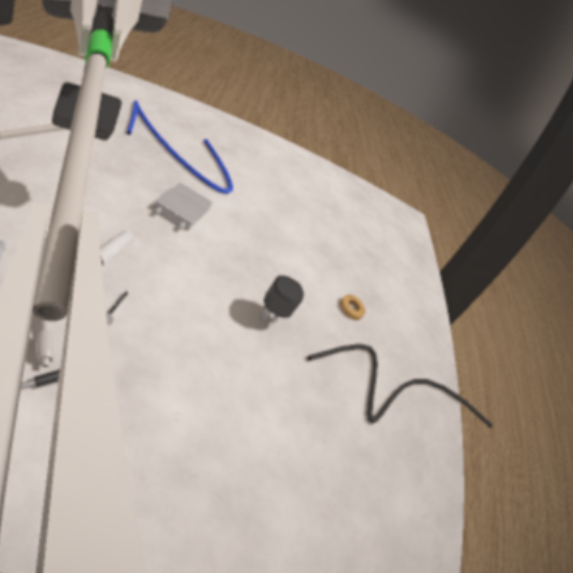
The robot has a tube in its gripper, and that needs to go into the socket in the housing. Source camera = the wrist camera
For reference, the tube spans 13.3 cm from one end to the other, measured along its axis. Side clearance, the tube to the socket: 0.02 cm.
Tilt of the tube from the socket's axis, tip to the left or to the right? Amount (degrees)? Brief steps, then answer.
Tip at (96, 62)
50 mm back along its center line: (84, 120)
If it were straight, that would be at (87, 122)
The difference has a component of 2.6 px to the left
At about 2.75 px/mm, that's 2.6 / 2.75 = 0.9 mm
Its back end leans asin(0.9 / 50) = 1° that way, so its tip points to the right
Final answer: right, 1°
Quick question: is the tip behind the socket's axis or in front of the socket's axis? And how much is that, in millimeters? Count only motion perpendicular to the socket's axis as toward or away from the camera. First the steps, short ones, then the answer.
Tip at (96, 62), socket at (97, 60)
Gap along the axis ≈ 10.6 mm
Pushed straight in, it lands at (97, 53)
Its miss has a component of 7.3 px toward the viewer
Scale that way ≈ 1.85 px/mm
Offset = 7.3 / 1.85 = 3.9 mm
Final answer: in front, 3.9 mm
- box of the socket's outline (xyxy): [87, 52, 106, 68]
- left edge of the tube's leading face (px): (86, 61)
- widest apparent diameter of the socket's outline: 19 px
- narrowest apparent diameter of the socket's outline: 16 px
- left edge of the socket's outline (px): (87, 59)
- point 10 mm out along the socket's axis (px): (95, 69)
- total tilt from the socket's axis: 1°
